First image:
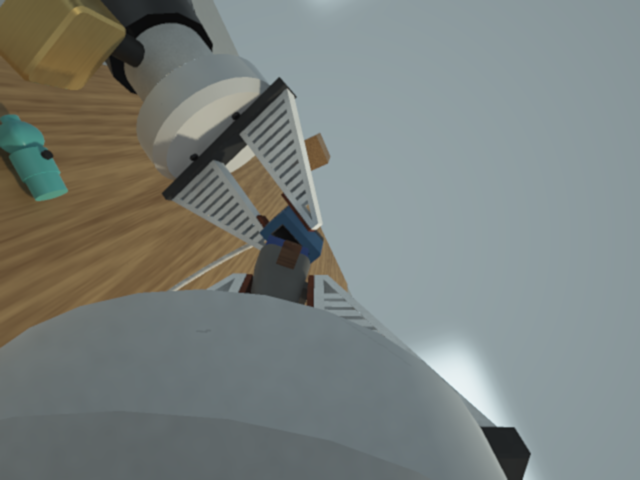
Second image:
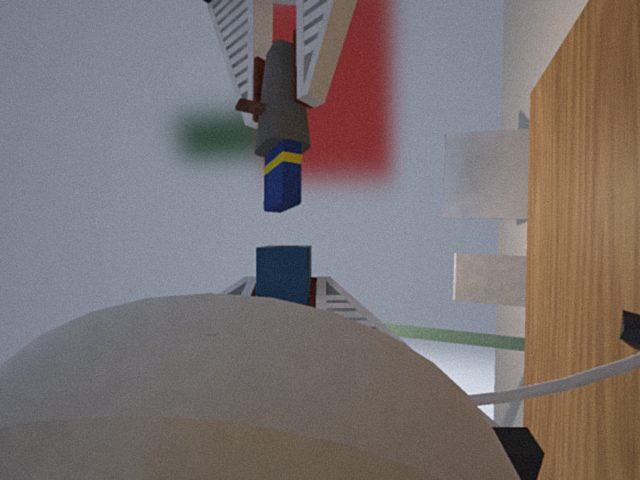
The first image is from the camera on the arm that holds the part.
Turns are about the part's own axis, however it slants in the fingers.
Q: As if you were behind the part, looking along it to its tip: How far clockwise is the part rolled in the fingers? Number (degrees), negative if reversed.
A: 20
